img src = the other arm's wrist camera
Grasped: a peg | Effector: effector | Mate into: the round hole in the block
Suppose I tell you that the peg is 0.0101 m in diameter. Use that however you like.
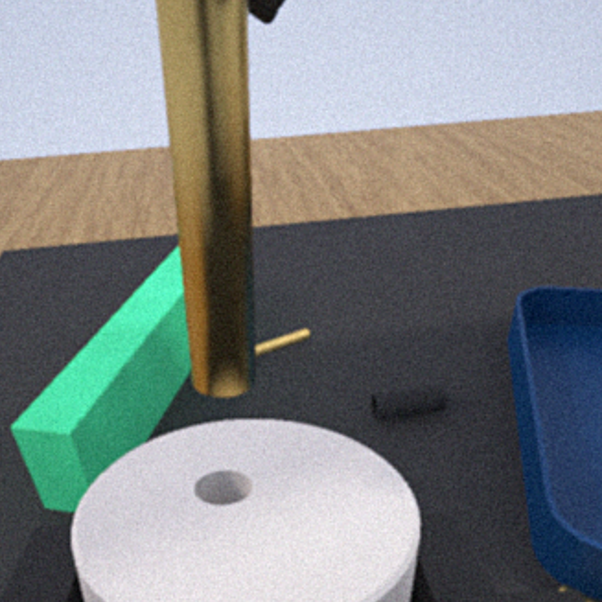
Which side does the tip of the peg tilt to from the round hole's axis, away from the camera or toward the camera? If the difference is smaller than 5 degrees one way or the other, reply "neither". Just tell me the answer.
away
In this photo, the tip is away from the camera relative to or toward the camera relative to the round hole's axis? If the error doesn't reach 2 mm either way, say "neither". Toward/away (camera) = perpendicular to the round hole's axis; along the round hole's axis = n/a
neither
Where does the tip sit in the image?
[224, 379]
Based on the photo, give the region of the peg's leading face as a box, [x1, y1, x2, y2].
[192, 363, 256, 397]
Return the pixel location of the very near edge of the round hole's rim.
[224, 505]
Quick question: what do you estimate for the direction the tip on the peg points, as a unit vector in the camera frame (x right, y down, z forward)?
[-0.01, 0.80, 0.61]
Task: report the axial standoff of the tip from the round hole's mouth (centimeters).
2.08
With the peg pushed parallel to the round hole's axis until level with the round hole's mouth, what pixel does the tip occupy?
[230, 485]
